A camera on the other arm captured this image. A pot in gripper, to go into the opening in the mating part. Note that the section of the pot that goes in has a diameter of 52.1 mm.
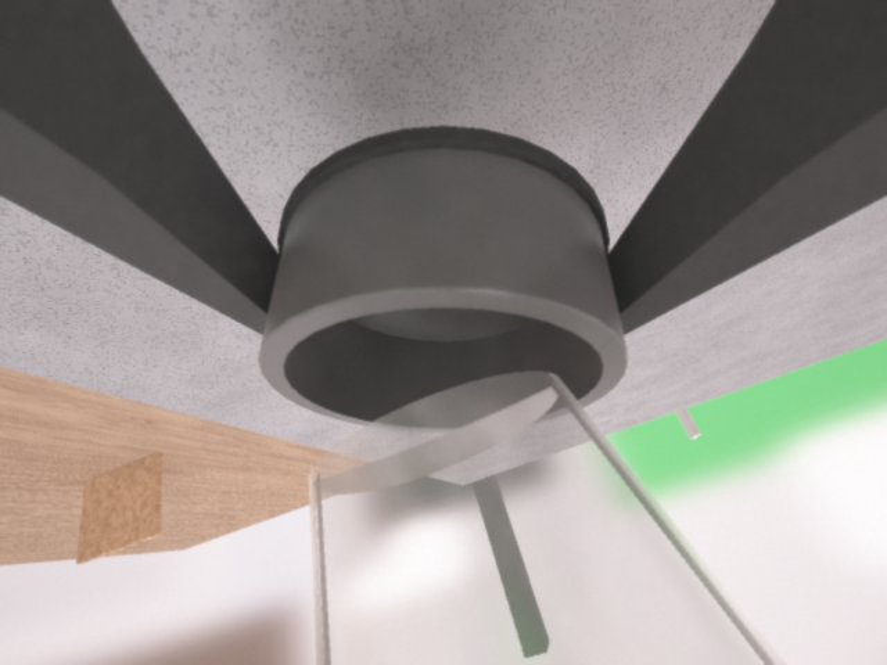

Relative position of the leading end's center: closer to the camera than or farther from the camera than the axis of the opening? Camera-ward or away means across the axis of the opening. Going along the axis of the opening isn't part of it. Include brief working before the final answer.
Leading end at (442, 438), opening at (443, 387)
Gap along the axis ≈ 9.7 mm
Pushed straight in, it lands at (442, 392)
Its miss has a component of 5.9 px farther from the camera
Scale that way ≈ 1.71 px/mm
Offset = 5.9 / 1.71 = 3.5 mm
=> farther
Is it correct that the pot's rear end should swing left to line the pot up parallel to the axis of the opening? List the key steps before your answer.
Leading end at (442, 438)
30 mm back along its center line: (505, 604)
If it were straight, that would be at (441, 618)
The difference has a component of 63.8 px right
At about 5.98 px/mm, that's 63.8 / 5.98 = 10.7 mm
Its rear end leans asin(10.7 / 30) = 21° that way, so its leading end points left
=> yes
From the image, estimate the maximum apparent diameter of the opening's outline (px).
319
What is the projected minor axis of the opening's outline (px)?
121
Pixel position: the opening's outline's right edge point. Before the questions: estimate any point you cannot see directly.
(595, 387)
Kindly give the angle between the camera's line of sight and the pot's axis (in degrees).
76
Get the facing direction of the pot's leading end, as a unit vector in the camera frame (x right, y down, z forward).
[-0.36, -0.82, 0.45]
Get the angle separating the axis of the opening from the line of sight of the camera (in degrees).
69
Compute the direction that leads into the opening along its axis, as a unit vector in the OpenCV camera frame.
[0.00, -0.88, 0.47]
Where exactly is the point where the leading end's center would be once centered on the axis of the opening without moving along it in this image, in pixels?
(443, 434)
